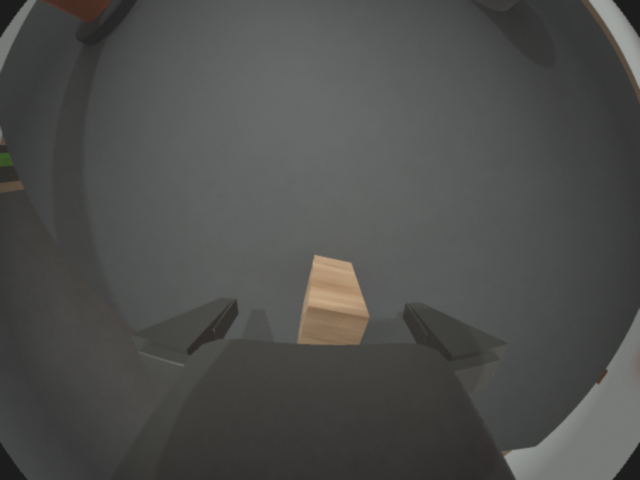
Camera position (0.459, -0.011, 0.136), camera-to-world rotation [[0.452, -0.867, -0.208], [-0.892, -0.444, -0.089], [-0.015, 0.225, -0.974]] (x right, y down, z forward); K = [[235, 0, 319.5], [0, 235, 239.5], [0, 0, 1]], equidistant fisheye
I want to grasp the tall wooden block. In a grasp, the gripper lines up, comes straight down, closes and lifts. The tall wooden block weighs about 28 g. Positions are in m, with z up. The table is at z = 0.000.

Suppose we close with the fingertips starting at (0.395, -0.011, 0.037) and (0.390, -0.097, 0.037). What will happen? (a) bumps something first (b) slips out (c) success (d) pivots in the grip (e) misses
b

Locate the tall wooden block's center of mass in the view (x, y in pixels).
(327, 307)
